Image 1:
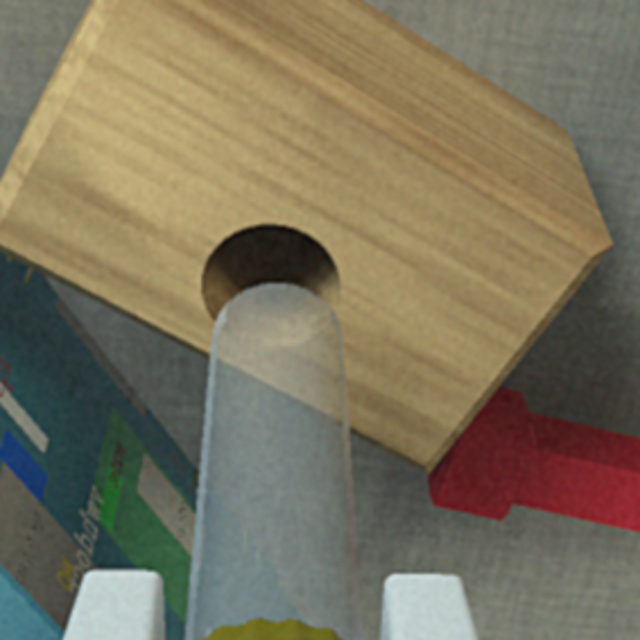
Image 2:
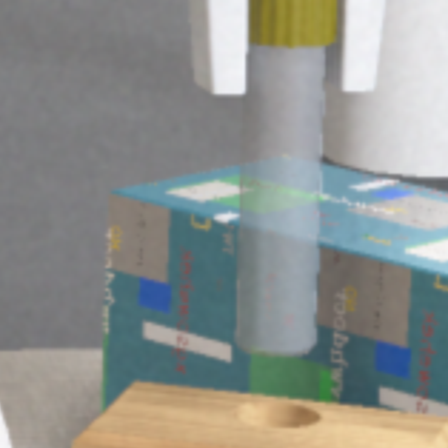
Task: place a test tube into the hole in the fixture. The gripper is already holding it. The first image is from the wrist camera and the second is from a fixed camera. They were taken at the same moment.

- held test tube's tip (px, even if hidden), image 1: [278, 337]
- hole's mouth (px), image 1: [270, 288]
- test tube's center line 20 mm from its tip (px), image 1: [276, 439]
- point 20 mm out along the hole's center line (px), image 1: [265, 374]
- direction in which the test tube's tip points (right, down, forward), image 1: [-0.02, -0.57, 0.82]
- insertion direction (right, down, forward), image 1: [0.00, -0.56, 0.83]
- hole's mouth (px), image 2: [276, 415]
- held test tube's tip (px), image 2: [275, 347]
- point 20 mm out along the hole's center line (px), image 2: [281, 310]
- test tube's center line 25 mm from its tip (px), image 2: [279, 213]
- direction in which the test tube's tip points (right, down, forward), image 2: [-0.04, 0.93, 0.36]
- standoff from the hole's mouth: 1.32 cm
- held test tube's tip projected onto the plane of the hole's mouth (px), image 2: [271, 416]
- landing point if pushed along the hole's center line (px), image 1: [280, 282]
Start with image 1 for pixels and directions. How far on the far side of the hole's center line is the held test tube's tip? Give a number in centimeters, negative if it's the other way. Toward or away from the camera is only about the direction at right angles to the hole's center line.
-0.08
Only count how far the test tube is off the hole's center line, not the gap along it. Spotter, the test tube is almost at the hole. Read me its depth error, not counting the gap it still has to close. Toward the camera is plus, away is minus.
+0.8 mm
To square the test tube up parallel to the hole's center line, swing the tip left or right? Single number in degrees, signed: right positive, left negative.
+1
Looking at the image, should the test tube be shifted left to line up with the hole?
Yes
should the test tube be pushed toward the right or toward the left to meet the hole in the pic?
toward the left
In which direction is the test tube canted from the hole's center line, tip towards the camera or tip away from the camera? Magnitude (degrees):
0°
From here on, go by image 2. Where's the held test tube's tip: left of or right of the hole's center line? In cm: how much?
0.09 cm left
